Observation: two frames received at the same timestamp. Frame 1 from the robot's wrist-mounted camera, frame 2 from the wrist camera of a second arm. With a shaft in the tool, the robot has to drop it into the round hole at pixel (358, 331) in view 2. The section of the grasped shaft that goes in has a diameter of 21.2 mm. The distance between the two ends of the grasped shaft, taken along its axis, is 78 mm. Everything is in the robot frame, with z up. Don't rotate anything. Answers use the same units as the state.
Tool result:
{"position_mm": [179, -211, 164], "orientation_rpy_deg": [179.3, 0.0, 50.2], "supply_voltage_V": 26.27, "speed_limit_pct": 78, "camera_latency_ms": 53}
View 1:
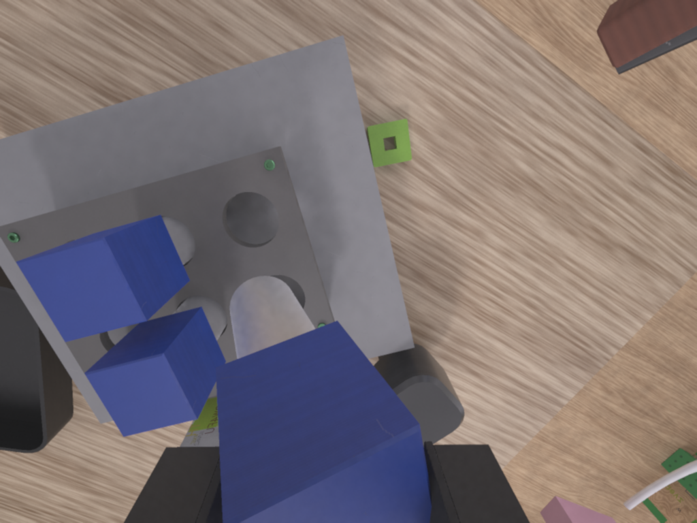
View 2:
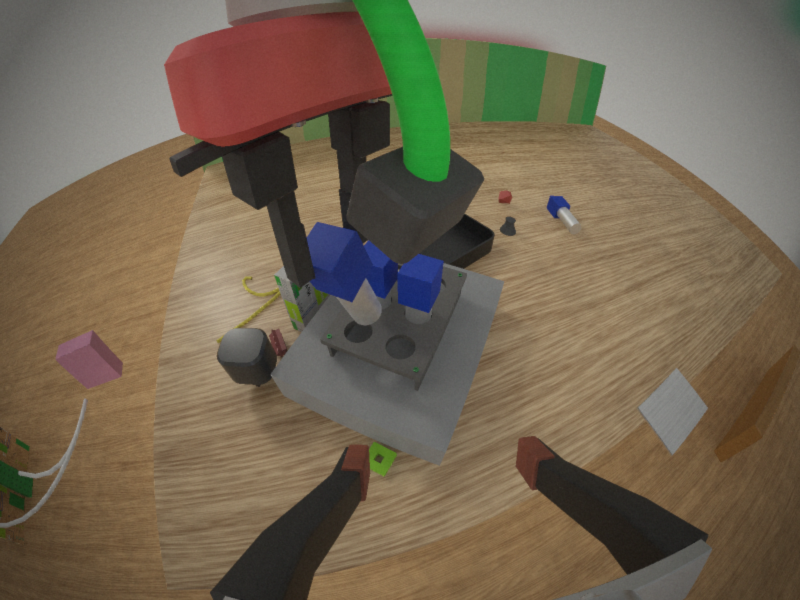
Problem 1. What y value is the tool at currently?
-211

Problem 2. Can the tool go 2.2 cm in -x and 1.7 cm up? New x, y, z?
[157, -211, 181]

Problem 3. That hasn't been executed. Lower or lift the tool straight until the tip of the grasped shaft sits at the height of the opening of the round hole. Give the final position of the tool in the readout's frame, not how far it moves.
[179, -211, 130]
